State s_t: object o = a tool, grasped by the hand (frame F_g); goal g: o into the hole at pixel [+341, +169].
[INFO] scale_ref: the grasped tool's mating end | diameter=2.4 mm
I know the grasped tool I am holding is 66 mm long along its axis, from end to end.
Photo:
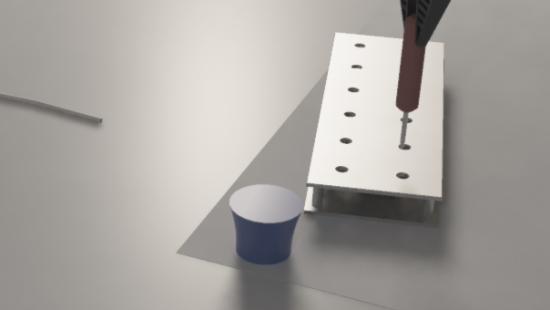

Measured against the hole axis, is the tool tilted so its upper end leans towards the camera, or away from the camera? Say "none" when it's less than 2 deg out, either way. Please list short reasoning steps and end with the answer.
If it were straight, the tool would be seen about 62° from end-on
It's seen about 62° from end-on
Its upper end leans 62 - 62 = 0°
=> none
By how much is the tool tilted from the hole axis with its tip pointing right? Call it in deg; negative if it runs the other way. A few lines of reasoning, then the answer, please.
Tip at [401, 148]
50 mm back along its center line: [413, 50]
If it were straight, that would be at [413, 50]
The difference has a component of 0.0 px left
At about 2.26 px/mm, that's 0.0 / 2.26 = 0.0 mm
Its upper end leans asin(0.0 / 50) = 0° that way
=> 0
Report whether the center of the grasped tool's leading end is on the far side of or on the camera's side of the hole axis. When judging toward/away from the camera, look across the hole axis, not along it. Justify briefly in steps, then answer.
Tip at [401, 148], hole at [341, 169]
Gap along the axis ≈ 9.1 mm
Pushed straight in, it lands at [399, 165]
Its miss has a component of 9.4 px away from the camera
Scale that way ≈ 1.04 px/mm
Offset = 9.4 / 1.04 = 9.0 mm
=> far side
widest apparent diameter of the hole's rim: 11 px
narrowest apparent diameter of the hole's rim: 5 px
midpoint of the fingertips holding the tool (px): [414, 38]
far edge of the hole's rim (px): [342, 166]
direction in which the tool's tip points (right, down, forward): [-0.05, 0.86, 0.51]
